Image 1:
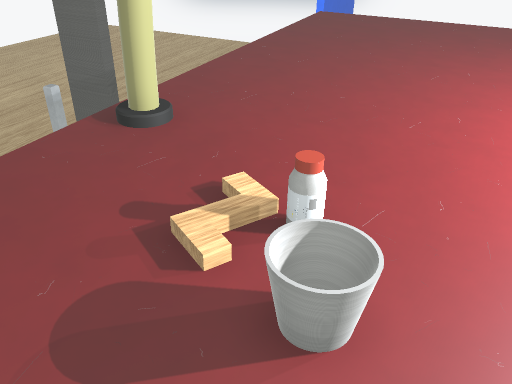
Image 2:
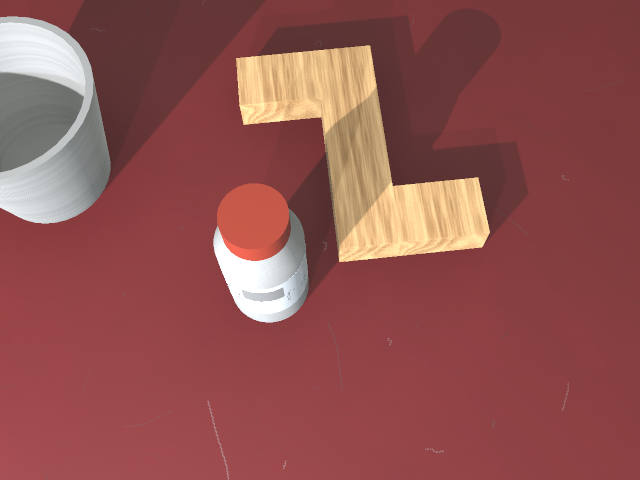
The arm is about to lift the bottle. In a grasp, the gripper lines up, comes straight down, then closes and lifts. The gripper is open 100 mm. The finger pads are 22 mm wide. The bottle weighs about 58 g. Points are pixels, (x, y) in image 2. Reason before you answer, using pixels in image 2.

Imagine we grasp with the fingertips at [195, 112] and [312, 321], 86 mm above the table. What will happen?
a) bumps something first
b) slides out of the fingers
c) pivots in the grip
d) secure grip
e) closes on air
Way in: clear.
Between the pads: nothing. They close 3 mm short of it.
Answer: e
